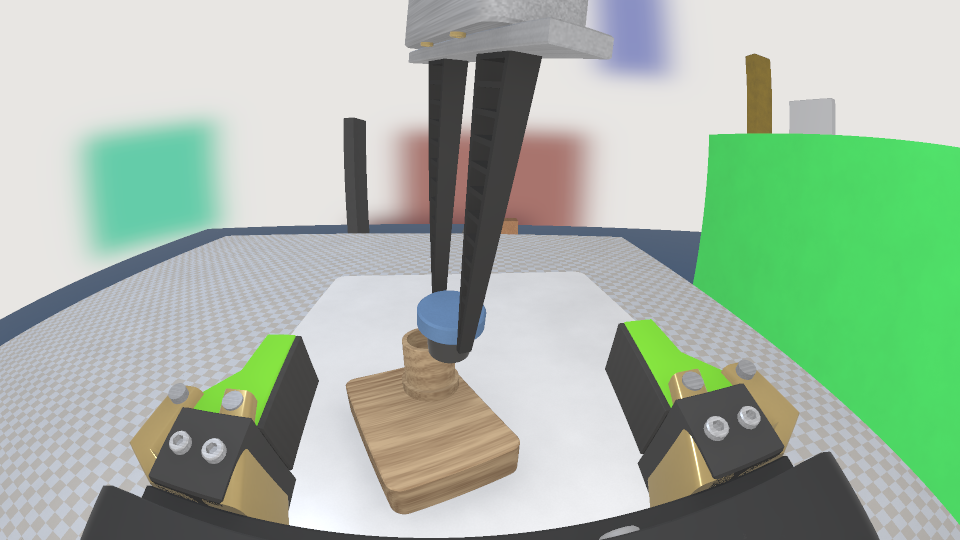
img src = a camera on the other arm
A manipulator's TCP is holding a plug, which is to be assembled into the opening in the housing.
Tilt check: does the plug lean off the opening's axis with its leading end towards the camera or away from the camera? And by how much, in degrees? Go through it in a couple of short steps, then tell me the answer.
Leading end at [449, 349]
20 mm back along its center line: [451, 316]
If it were straight, that would be at [448, 312]
The difference has a component of 3.5 px towards the camera
At about 0.9 px/mm, that's 3.5 / 0.9 = 3.9 mm
Its top leans asin(3.9 / 20) = 11° that way, so its leading end points away from the camera
Answer: 11 degrees away

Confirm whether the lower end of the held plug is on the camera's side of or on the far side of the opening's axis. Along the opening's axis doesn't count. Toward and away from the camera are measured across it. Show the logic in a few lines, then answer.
Leading end at [449, 349], opening at [428, 338]
Gap along the axis ≈ 3.5 mm
Pushed straight in, it lands at [449, 355]
Its miss has a component of 17.6 px towards the camera
Scale that way ≈ 0.95 px/mm
Offset = 17.6 / 0.95 = 18.5 mm
Answer: Camera's side

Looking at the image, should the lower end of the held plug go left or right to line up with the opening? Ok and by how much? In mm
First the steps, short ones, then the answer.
Leading end at [449, 349], opening at [428, 338]
Gap along the axis ≈ 3.5 mm
Pushed straight in, it lands at [449, 355]
Its miss has a component of 20.4 px right
Scale that way ≈ 1.92 px/mm
Offset = 20.4 / 1.92 = 10.6 mm
Answer: 10.6 mm left

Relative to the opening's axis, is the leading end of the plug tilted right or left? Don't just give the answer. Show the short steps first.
Leading end at [449, 349]
20 mm back along its center line: [451, 316]
If it were straight, that would be at [448, 312]
The difference has a component of 2.7 px right
At about 2.14 px/mm, that's 2.7 / 2.14 = 1.3 mm
Its top leans asin(1.3 / 20) = 4° that way, so its leading end points left
Answer: Left

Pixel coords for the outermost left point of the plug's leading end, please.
[428, 348]

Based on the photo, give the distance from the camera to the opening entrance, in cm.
19.8 cm

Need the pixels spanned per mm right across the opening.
1.8

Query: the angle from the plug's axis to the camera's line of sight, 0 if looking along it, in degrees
49

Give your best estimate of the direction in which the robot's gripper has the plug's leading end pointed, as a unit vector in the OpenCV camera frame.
[-0.09, 0.88, 0.46]

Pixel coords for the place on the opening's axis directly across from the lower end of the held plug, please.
[427, 332]
